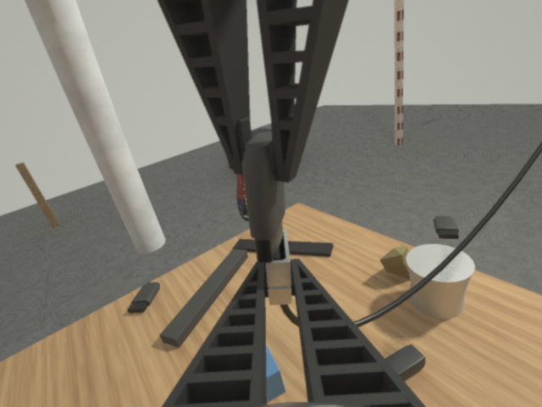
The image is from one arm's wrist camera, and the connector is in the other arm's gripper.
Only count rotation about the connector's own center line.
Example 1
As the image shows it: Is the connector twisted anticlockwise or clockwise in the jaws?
Anticlockwise
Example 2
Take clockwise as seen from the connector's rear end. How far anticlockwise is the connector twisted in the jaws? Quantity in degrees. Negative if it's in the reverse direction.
16
